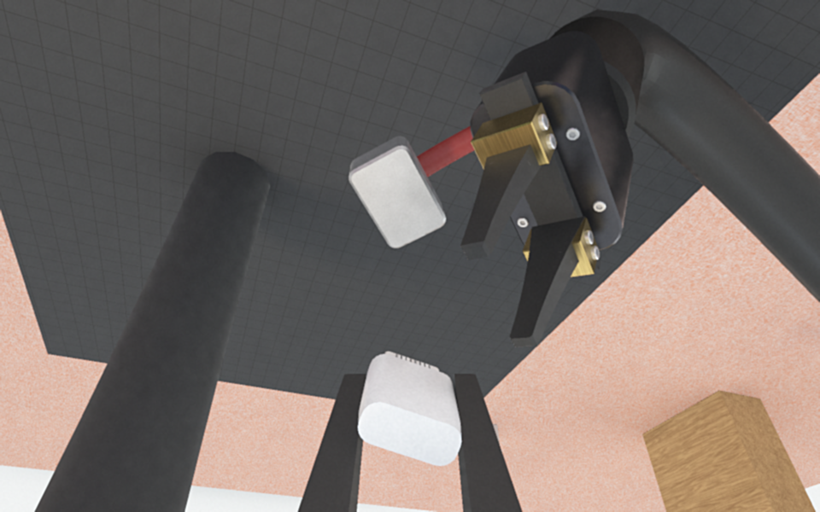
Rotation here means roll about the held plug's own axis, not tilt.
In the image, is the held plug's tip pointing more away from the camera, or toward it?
Away
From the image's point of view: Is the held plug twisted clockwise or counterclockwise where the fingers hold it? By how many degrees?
20 degrees clockwise
